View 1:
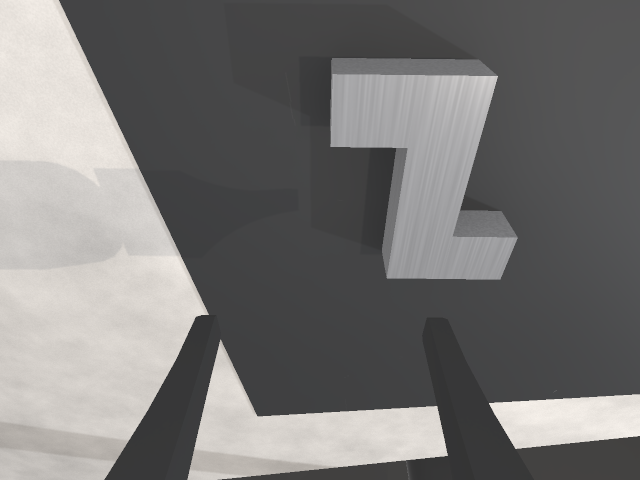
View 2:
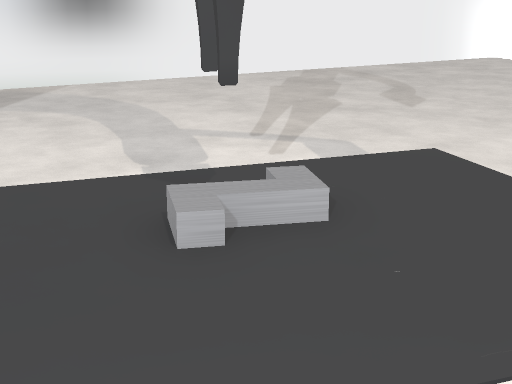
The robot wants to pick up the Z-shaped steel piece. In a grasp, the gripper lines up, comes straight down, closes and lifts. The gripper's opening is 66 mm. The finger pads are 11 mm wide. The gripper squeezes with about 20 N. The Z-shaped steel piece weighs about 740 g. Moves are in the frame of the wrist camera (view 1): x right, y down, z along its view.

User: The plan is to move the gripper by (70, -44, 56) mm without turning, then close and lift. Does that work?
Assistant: No

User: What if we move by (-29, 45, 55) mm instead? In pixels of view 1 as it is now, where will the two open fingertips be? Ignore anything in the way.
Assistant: (186, 395) and (329, 397)

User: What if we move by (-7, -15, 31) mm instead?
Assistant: (221, 270) and (386, 271)

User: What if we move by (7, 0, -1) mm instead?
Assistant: (239, 324) and (445, 326)

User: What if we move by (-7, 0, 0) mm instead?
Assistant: (198, 324) and (403, 326)

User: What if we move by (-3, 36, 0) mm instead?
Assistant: (209, 437) and (415, 439)

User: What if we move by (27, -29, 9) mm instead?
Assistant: (302, 235) and (494, 237)

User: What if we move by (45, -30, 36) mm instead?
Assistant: (349, 232) and (508, 233)

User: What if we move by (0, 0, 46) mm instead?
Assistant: (246, 301) and (396, 302)
